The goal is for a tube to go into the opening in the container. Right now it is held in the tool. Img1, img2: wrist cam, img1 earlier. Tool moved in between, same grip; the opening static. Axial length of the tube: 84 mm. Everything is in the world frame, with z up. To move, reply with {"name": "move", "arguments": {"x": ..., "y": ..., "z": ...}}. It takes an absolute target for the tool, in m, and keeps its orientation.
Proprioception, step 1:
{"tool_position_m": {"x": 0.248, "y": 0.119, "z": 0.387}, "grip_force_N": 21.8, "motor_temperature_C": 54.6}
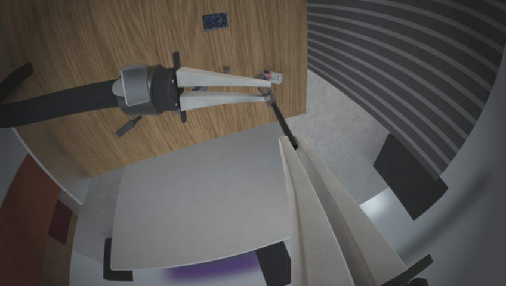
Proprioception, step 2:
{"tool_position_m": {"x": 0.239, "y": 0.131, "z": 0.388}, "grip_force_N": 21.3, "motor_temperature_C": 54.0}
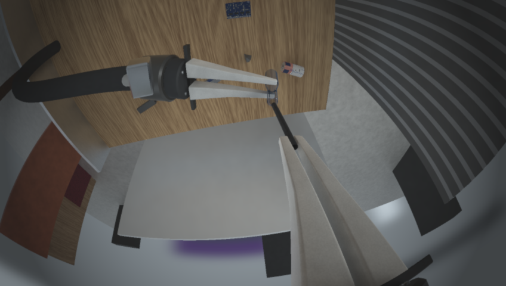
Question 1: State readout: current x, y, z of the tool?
{"x": 0.239, "y": 0.131, "z": 0.388}
